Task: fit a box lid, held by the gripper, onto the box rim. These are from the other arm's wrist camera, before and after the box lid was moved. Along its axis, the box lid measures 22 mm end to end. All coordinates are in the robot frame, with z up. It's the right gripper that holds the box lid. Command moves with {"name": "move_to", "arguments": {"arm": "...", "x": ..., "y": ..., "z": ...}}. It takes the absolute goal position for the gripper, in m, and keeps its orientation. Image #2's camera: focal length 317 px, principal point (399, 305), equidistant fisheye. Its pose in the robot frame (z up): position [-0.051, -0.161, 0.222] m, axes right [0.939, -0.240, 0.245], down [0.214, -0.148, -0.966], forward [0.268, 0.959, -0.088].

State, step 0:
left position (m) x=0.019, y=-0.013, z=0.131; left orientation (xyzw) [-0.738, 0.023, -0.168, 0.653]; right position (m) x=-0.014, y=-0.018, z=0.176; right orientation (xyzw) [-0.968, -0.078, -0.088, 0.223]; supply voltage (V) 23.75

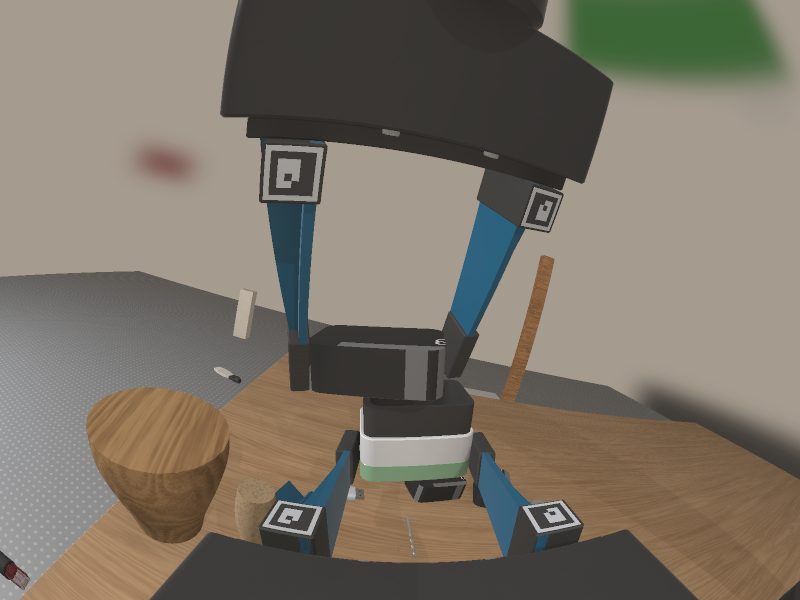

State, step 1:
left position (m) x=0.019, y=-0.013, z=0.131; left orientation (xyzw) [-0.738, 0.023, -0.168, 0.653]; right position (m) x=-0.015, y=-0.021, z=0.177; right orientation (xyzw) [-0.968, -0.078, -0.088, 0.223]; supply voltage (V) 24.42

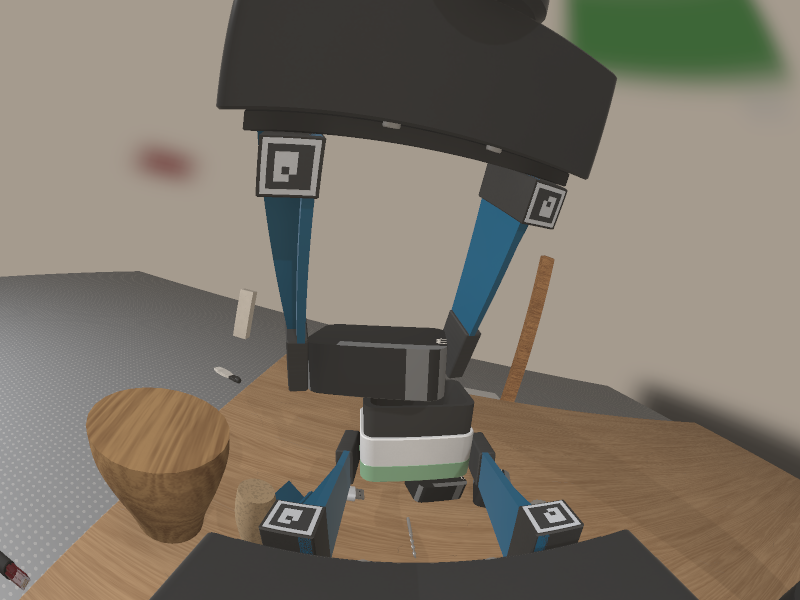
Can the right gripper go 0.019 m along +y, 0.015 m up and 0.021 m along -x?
{"name": "move_to", "arguments": {"arm": "right", "x": -0.036, "y": -0.002, "z": 0.192}}

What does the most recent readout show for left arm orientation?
[-0.738, 0.023, -0.168, 0.653]
